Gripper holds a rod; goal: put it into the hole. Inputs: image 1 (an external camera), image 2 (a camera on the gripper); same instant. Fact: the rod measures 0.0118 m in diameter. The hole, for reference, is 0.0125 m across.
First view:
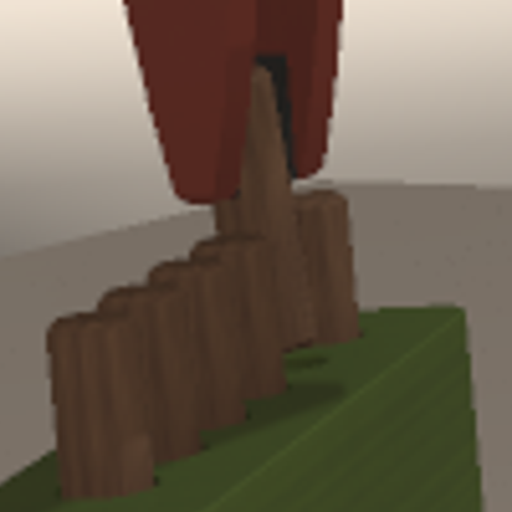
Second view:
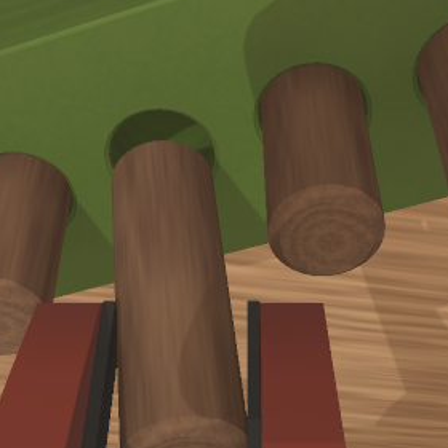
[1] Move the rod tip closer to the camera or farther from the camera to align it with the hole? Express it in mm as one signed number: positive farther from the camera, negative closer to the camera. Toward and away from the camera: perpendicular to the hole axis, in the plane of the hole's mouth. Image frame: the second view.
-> -0.8

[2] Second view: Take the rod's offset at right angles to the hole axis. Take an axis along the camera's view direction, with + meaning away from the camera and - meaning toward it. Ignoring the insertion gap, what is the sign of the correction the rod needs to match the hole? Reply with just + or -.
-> -

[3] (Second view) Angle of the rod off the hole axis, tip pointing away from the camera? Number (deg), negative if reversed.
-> -1

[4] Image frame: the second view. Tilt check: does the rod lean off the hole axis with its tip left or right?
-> left

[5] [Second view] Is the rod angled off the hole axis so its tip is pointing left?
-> yes
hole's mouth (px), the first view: [284, 363]
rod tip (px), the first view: [278, 347]
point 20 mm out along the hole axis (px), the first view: [271, 230]
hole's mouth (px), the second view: [162, 158]
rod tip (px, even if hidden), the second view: [161, 175]
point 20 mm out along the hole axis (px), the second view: [154, 271]
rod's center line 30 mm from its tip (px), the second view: [178, 367]
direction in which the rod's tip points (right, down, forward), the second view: [-0.11, -0.74, 0.66]
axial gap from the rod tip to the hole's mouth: 2.4 mm
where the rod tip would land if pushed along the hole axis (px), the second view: [162, 164]
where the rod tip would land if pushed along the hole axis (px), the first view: [280, 363]
